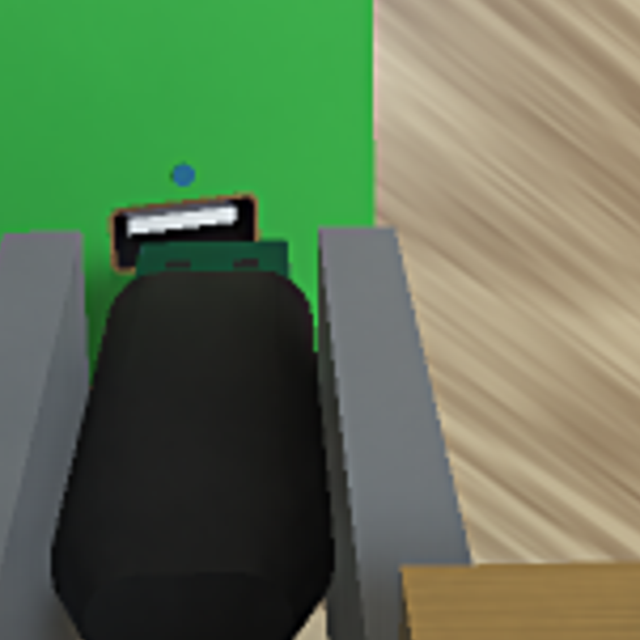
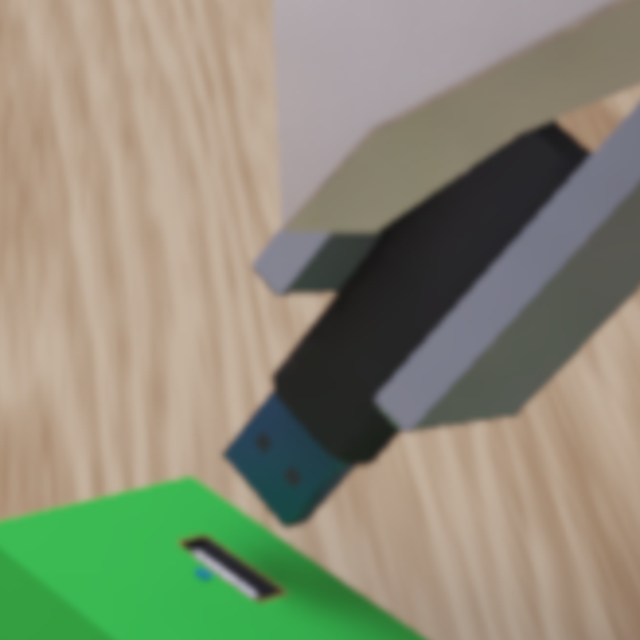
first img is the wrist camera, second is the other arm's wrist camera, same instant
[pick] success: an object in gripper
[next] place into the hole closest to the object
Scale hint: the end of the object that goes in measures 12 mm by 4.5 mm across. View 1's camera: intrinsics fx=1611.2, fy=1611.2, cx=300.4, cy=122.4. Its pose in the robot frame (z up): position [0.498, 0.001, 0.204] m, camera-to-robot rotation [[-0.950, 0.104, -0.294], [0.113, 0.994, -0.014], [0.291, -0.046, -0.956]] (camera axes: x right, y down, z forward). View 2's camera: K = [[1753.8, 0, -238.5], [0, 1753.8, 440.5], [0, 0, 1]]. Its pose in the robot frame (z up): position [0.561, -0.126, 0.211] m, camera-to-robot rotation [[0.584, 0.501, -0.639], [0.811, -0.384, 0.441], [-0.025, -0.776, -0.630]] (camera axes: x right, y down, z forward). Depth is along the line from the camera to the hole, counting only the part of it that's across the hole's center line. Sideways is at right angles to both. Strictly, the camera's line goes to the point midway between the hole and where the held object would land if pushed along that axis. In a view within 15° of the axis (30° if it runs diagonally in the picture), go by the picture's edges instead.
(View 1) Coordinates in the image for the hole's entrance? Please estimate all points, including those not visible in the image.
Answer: [185, 232]
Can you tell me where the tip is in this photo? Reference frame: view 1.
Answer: [215, 266]
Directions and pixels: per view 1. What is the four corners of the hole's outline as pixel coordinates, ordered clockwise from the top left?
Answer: [113, 213], [253, 196], [255, 251], [116, 269]
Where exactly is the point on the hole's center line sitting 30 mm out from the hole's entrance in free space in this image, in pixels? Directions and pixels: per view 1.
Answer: [288, 363]
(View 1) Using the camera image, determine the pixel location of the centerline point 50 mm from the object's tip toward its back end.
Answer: [190, 597]
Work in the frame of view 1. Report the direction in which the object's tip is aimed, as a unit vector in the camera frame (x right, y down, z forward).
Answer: [-0.03, -0.26, 0.97]
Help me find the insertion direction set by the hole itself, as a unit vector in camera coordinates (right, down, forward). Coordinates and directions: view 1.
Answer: [-0.31, -0.25, 0.92]
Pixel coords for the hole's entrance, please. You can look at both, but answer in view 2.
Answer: [231, 567]
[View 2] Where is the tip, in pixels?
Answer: [263, 489]
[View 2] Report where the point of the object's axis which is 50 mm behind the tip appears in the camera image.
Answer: [539, 157]
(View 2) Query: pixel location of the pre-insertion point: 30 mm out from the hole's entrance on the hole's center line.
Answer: [322, 349]
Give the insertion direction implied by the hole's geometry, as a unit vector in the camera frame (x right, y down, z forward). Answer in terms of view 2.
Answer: [-0.22, 0.85, 0.47]
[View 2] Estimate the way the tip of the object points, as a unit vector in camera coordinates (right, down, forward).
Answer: [-0.36, 0.67, 0.64]
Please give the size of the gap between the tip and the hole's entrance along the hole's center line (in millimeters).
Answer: 11.7 mm
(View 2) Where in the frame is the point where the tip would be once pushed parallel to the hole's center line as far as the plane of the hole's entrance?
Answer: [228, 571]
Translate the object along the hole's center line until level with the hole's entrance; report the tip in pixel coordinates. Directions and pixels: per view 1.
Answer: [180, 222]
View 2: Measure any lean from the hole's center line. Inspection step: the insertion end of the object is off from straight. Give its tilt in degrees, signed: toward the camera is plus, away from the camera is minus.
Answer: -9°
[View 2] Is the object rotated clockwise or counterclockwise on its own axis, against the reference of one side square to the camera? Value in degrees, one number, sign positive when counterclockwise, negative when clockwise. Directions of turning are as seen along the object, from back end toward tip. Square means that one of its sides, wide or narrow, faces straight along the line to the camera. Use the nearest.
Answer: -21
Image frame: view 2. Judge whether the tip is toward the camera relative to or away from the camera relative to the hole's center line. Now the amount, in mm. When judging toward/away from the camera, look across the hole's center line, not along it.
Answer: Toward, 1.1 mm
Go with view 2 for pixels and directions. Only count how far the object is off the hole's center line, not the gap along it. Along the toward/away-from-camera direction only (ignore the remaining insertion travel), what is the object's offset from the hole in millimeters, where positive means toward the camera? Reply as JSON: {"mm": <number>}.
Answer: {"mm": 1.1}
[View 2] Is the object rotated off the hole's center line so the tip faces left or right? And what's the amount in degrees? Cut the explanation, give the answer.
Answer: Left, 14°
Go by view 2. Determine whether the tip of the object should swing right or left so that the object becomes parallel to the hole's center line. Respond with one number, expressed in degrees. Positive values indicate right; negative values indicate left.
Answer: 14
